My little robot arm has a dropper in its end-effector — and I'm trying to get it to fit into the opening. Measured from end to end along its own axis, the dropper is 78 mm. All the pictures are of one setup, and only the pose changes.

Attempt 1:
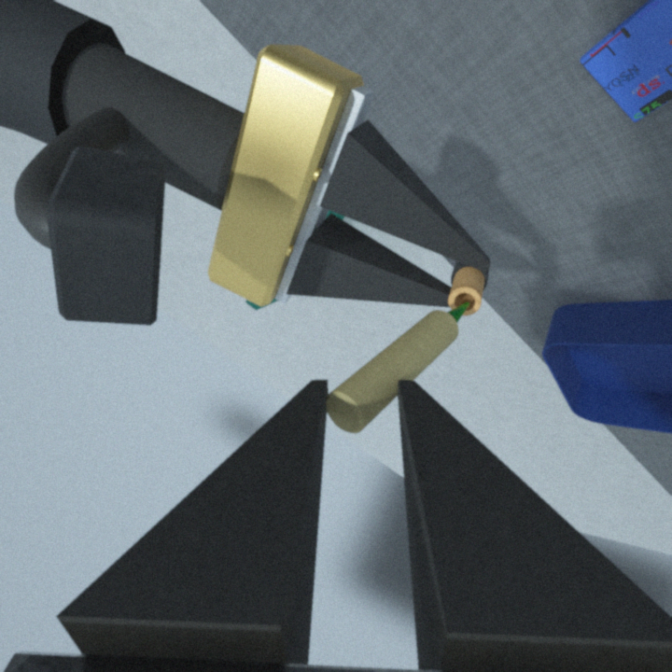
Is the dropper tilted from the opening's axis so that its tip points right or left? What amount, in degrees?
Right, 20 degrees
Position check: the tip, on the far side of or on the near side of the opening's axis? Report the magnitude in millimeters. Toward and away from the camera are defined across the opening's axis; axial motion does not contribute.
Near side, 0.5 mm
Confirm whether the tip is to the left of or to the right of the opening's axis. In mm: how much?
Right, 1.2 mm
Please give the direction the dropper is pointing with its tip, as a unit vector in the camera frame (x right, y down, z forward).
[0.63, -0.43, 0.65]

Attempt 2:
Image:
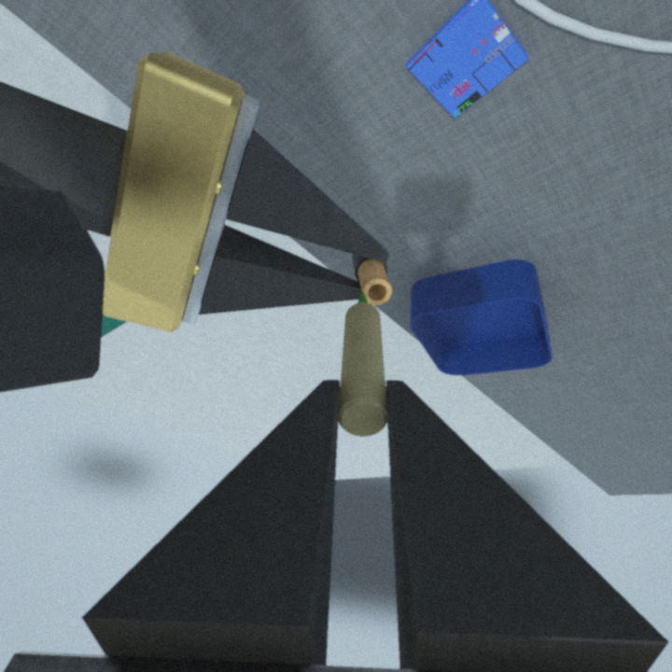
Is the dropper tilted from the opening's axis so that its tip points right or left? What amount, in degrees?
Right, 5 degrees
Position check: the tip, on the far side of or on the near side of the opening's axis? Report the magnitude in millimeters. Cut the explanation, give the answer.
Near side, 2.7 mm
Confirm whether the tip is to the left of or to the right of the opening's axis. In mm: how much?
Left, 6.1 mm
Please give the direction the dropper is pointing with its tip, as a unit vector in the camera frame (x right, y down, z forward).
[0.05, -0.51, 0.86]

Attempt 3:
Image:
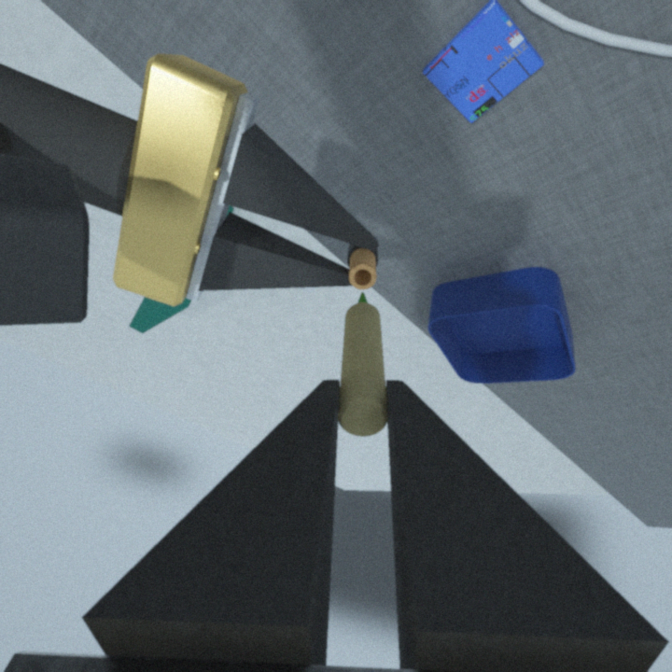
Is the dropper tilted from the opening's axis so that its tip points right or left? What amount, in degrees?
0 degrees
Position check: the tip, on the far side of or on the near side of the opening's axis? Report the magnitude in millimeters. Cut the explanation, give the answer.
0.0 mm
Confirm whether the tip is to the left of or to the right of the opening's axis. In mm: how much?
0.0 mm
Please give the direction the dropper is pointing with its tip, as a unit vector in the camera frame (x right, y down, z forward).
[0.05, -0.51, 0.86]

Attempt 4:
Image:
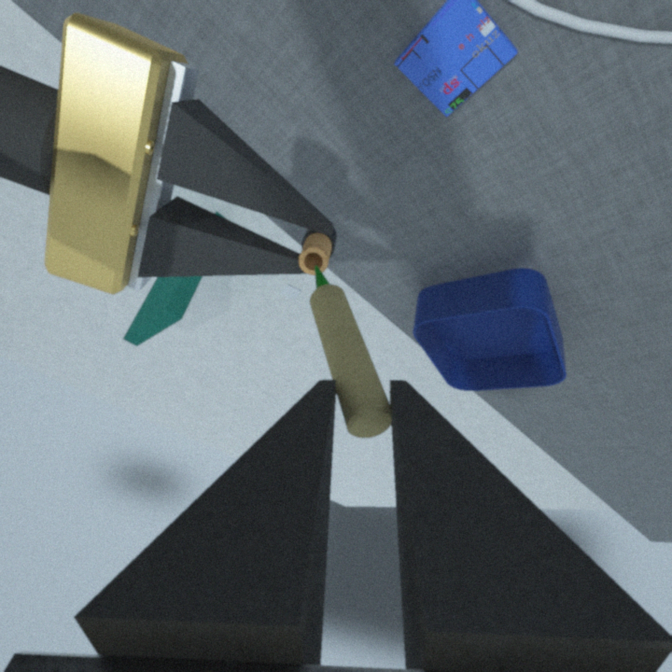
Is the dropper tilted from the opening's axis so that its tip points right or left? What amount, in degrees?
Left, 19 degrees
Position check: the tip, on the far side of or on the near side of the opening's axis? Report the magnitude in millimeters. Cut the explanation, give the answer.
Near side, 1.7 mm
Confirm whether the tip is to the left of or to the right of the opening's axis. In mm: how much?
Right, 1.7 mm
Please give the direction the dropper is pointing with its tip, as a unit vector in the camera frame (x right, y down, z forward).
[-0.22, -0.66, 0.72]

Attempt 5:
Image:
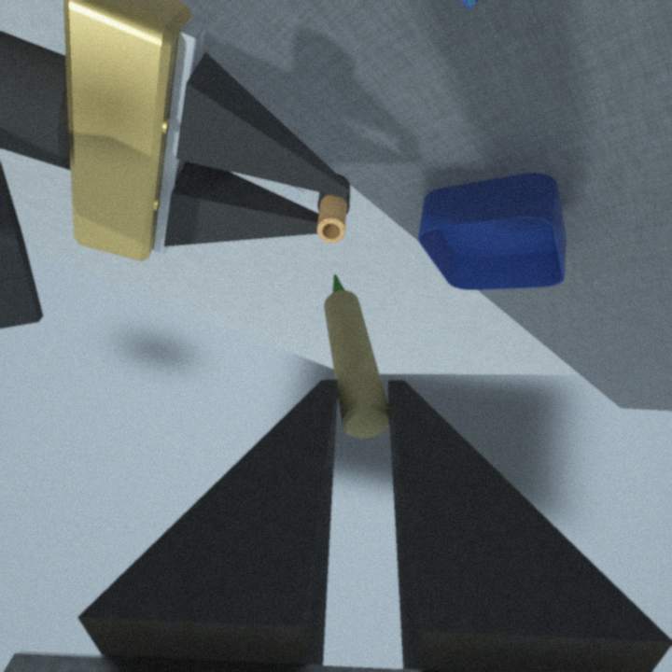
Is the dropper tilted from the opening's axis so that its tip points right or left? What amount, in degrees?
Left, 8 degrees
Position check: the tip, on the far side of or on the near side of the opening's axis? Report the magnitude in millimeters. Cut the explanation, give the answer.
Far side, 5.1 mm
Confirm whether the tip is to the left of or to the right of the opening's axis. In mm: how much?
Right, 3.2 mm
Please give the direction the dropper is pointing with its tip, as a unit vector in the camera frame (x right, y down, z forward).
[-0.11, -0.61, 0.78]

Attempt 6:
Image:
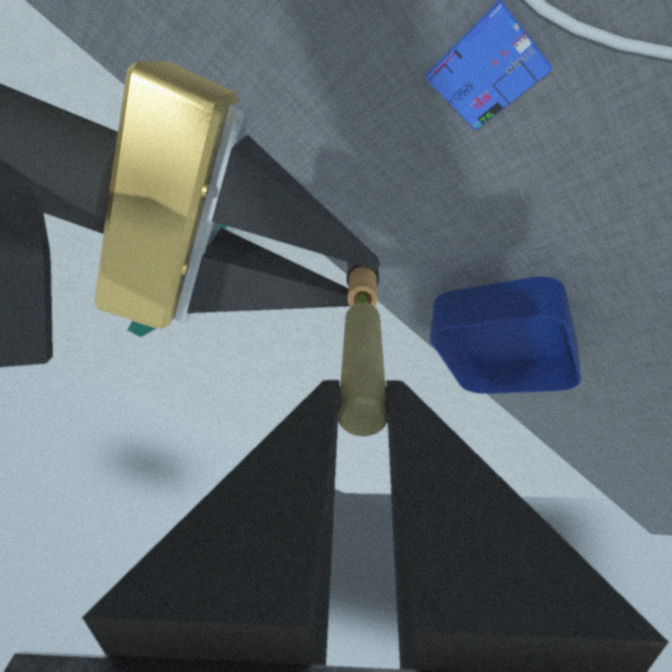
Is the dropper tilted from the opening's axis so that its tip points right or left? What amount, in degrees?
0 degrees
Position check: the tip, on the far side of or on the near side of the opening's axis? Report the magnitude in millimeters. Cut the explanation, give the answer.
Near side, 2.5 mm
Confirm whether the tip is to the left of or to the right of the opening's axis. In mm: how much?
0.0 mm
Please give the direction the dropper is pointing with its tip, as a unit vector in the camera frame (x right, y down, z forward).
[0.05, -0.51, 0.86]

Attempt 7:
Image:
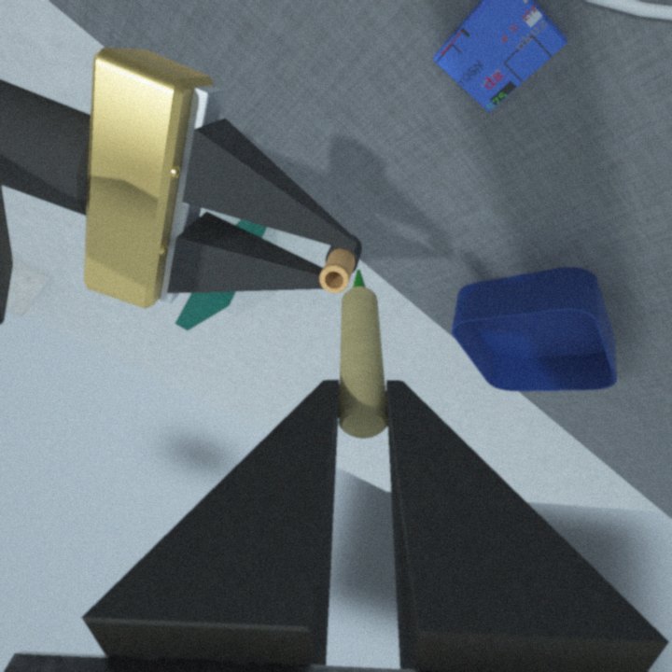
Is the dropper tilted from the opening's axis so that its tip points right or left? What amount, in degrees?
Left, 10 degrees
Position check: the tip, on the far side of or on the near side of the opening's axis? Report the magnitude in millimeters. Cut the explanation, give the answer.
Near side, 8.6 mm
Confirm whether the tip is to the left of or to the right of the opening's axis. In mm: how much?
Right, 8.2 mm
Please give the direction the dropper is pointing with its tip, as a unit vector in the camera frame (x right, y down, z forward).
[0.02, -0.64, 0.77]

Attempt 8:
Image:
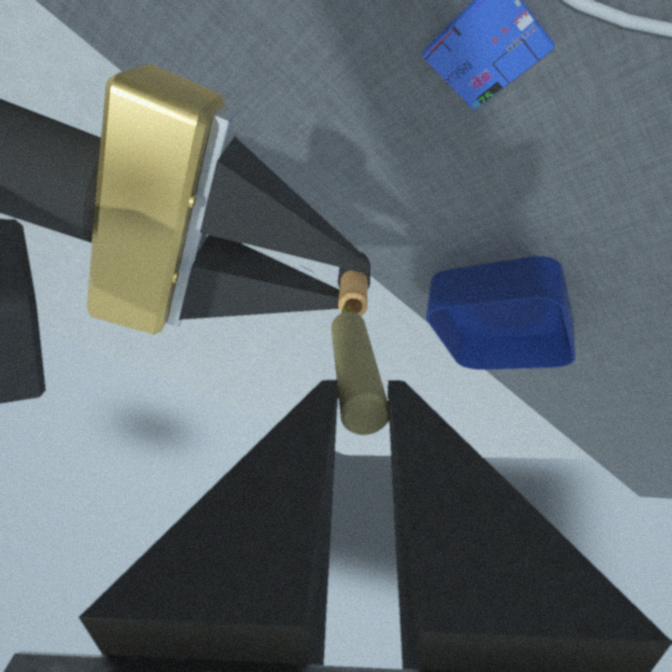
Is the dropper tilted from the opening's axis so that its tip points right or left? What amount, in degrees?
Left, 6 degrees
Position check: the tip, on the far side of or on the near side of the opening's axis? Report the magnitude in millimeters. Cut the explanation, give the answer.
Far side, 0.3 mm
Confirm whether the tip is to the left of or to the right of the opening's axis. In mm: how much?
Left, 3.7 mm
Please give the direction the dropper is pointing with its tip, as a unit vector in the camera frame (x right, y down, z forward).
[-0.05, -0.43, 0.90]
